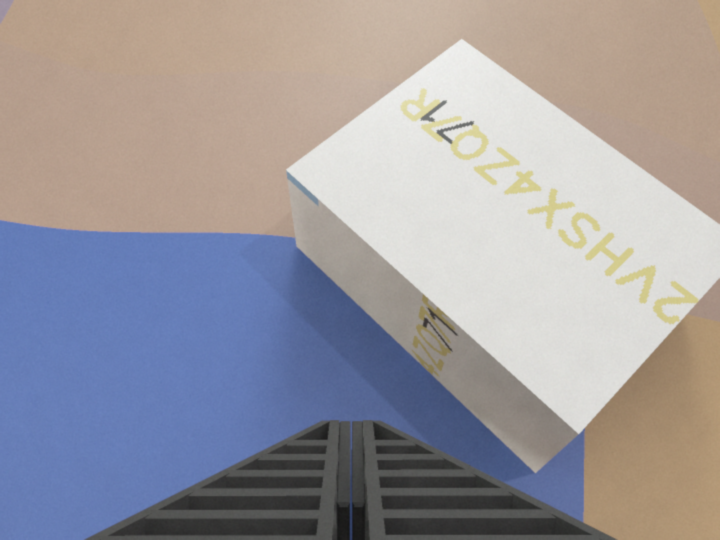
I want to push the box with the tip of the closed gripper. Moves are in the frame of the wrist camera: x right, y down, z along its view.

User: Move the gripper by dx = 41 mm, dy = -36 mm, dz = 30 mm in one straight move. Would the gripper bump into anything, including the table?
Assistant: Yes.

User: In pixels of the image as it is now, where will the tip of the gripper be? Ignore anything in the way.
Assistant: (540, 246)

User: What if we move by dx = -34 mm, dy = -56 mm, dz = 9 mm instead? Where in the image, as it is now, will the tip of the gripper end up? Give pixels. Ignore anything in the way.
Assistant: (167, 138)

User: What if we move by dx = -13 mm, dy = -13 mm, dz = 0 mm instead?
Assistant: (276, 375)

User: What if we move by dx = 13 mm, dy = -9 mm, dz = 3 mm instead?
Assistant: (426, 392)
